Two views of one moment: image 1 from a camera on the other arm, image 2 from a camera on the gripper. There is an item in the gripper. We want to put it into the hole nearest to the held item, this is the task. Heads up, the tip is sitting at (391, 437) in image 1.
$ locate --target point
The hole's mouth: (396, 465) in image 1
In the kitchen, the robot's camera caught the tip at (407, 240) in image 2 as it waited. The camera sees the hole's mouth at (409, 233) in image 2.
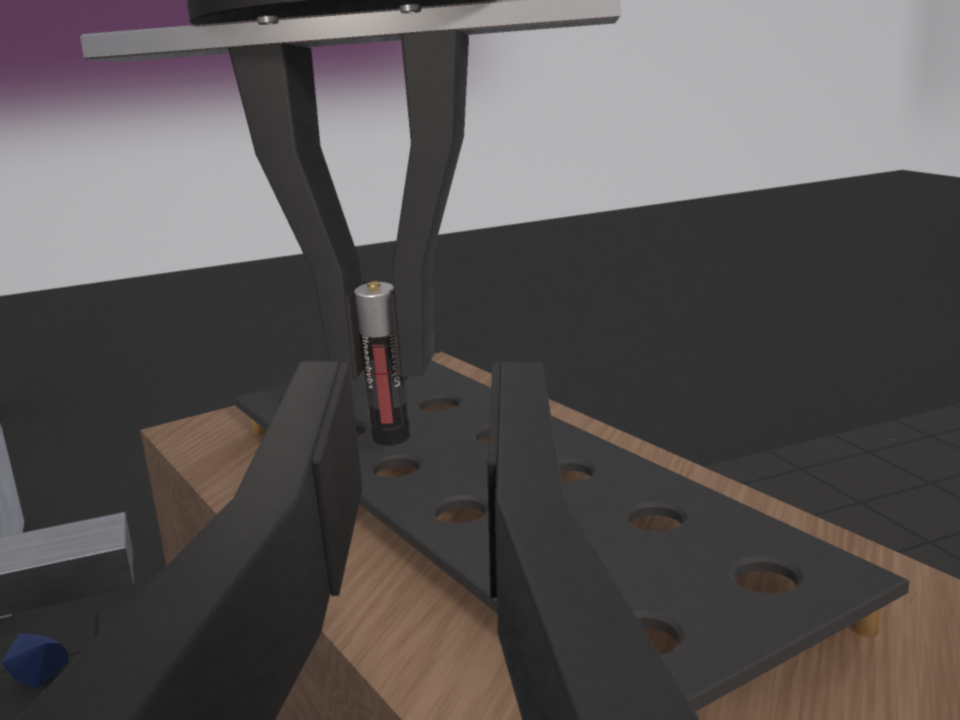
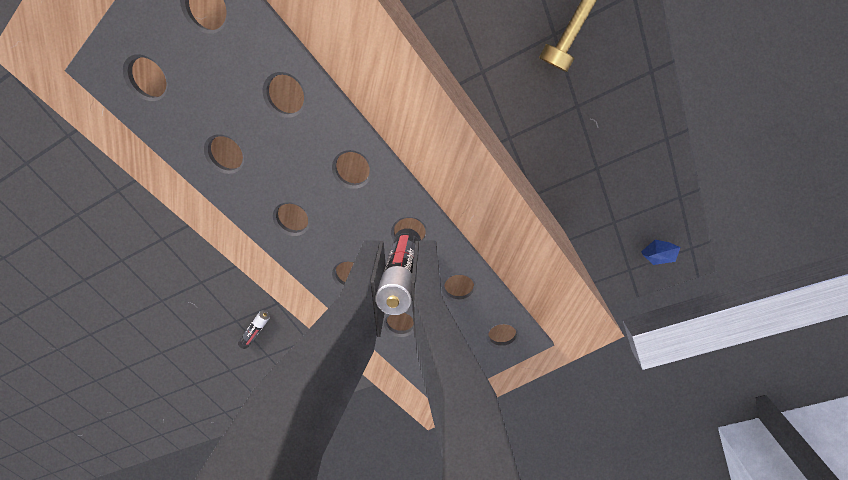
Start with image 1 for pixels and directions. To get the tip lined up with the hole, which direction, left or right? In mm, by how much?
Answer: 0.4 mm right
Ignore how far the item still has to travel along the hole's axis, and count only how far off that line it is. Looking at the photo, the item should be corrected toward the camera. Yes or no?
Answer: No
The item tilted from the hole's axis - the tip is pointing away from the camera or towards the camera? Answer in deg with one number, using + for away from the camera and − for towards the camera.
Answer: 5
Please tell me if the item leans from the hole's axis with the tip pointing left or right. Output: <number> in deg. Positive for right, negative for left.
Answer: 1
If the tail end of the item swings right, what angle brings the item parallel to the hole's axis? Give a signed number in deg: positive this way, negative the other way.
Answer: 1
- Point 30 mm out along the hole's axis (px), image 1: (385, 364)
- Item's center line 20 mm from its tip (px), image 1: (384, 372)
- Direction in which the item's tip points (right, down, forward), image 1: [0.07, 0.91, 0.41]
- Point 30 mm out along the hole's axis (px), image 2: (402, 273)
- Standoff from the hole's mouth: 9.3 mm
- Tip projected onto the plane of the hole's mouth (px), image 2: (409, 229)
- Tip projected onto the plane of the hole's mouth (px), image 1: (394, 467)
